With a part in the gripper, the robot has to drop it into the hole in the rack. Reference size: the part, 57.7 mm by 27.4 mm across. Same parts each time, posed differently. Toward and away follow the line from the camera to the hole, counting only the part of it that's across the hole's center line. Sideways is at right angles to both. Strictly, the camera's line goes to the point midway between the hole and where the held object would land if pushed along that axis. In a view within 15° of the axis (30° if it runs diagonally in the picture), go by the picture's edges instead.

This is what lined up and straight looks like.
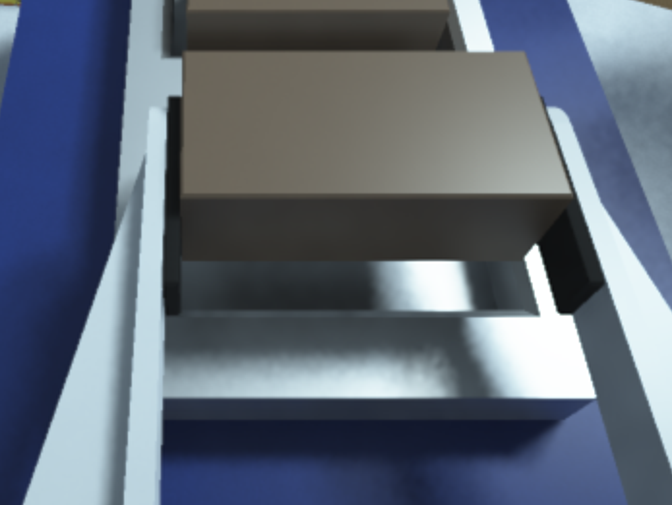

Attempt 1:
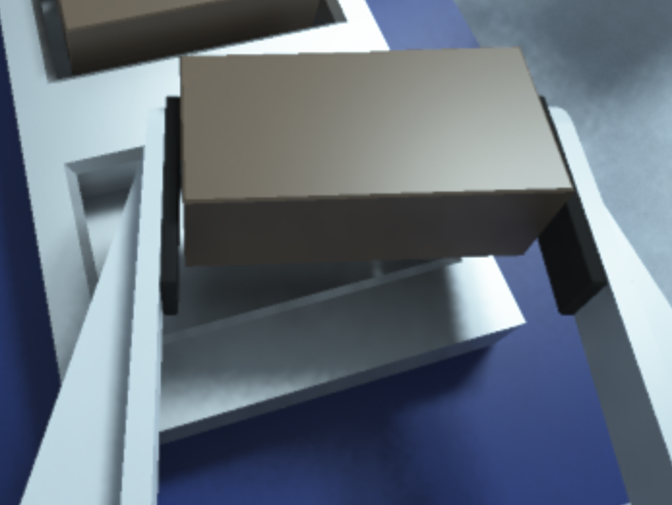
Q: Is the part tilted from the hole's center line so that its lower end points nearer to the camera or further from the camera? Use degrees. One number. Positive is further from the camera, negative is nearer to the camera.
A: -3
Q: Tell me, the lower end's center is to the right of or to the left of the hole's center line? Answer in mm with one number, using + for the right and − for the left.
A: 13.2
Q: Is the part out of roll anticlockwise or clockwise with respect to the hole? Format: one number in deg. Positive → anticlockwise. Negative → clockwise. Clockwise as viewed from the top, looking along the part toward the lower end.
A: -14
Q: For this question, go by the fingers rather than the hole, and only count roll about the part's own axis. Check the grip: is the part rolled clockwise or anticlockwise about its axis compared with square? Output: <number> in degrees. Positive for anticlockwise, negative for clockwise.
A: 2
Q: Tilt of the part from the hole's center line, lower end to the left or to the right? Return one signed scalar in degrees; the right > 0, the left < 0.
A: 4
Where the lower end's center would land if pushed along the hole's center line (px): (330, 215)

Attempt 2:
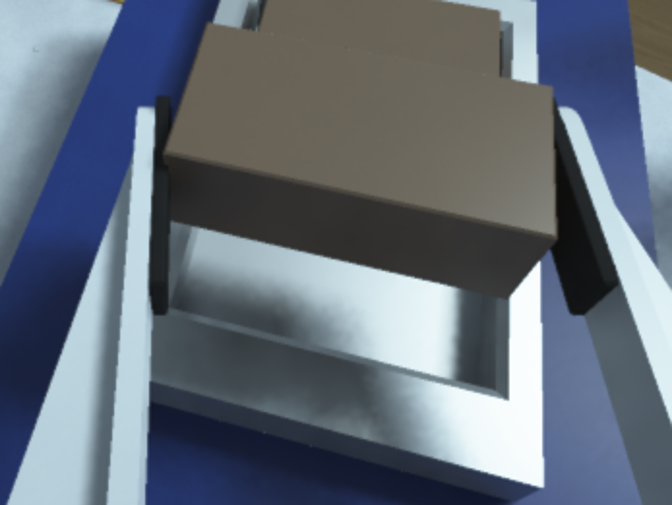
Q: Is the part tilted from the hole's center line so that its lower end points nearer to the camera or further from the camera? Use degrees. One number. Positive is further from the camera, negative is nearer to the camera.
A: 0
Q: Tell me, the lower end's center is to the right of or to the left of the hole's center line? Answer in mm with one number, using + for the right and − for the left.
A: -3.3
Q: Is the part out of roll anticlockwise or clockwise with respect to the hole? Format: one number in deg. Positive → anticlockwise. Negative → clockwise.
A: 0
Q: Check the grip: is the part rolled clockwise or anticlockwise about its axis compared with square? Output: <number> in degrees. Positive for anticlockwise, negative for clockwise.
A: -15
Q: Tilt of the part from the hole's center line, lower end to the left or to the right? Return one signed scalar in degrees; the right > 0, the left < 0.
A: 0
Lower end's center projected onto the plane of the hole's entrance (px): (324, 257)

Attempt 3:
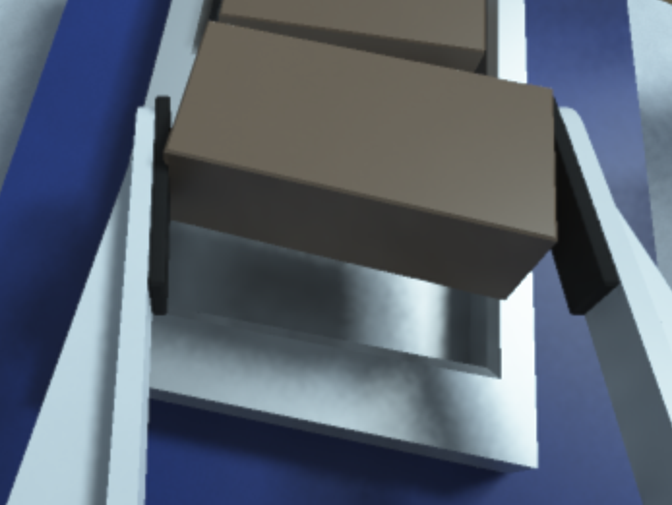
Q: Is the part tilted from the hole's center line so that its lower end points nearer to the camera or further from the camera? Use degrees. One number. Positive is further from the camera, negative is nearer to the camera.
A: -7
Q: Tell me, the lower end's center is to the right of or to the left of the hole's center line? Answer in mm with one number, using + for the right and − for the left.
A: 0.6
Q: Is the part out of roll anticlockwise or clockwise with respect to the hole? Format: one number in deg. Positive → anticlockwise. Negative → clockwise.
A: -3
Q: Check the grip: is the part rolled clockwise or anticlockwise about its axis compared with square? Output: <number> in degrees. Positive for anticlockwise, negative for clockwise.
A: -15
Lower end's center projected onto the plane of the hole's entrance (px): (330, 224)

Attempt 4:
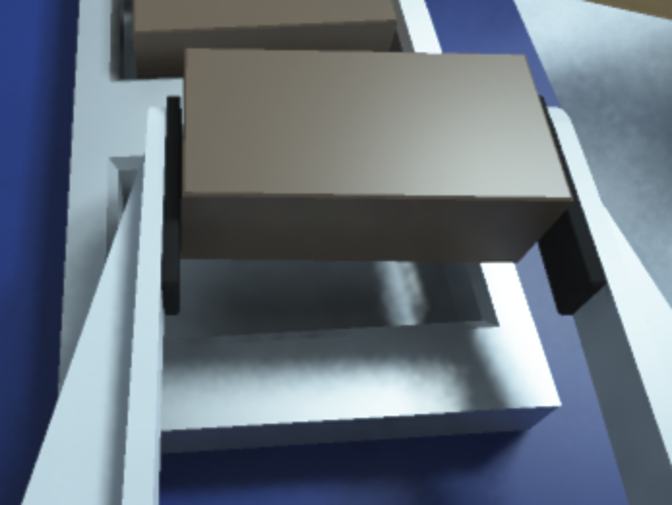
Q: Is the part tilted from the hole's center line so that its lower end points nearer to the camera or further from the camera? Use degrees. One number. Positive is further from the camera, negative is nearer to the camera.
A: 1
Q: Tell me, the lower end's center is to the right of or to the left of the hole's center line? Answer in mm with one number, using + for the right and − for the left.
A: 7.1
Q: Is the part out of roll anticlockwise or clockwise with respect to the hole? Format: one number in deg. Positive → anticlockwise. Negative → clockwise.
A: -3
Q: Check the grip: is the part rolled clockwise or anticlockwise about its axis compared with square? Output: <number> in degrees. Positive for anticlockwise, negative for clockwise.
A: 0
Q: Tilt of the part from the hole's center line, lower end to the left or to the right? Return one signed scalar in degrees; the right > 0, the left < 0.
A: -2
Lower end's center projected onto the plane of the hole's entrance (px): (332, 217)

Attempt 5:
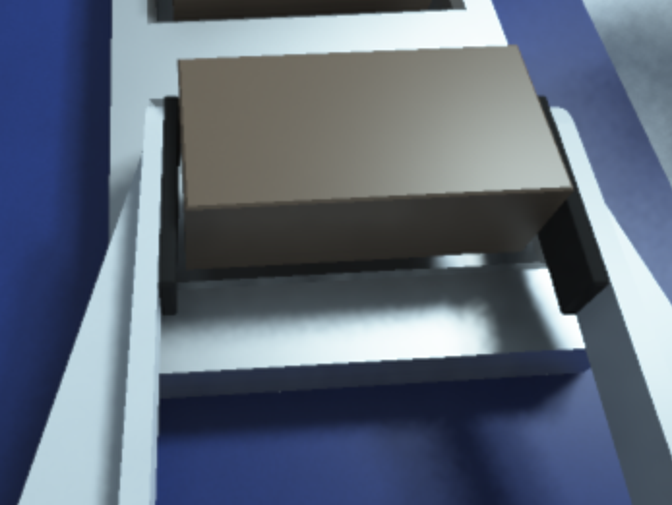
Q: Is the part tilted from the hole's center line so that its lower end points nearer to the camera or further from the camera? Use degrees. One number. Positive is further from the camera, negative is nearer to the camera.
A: 0
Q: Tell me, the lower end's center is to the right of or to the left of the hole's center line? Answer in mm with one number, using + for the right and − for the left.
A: 1.1
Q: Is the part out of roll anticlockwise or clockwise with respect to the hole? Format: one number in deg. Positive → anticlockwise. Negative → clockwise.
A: 0
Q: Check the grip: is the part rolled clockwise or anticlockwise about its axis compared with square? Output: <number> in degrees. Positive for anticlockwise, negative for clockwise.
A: 3
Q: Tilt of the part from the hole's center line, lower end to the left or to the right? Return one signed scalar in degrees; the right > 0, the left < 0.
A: 0
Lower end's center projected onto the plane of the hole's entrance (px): (341, 190)

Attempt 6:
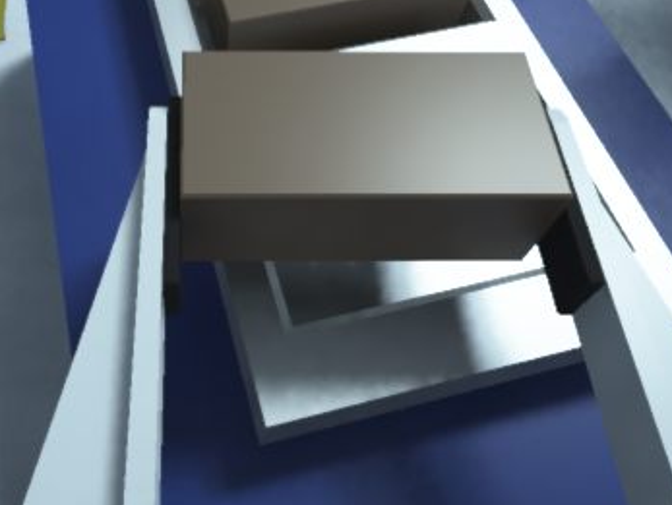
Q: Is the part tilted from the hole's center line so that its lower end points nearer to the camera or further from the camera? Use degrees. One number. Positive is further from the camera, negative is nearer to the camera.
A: -1
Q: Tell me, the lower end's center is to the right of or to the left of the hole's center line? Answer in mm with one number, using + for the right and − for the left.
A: -14.3
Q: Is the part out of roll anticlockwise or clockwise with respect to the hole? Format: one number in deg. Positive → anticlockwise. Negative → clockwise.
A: -13
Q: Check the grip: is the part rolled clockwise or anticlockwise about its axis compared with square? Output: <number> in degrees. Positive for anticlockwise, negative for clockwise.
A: 0
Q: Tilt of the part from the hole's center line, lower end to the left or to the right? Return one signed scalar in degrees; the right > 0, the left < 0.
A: 1
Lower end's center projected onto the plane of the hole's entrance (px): (333, 218)
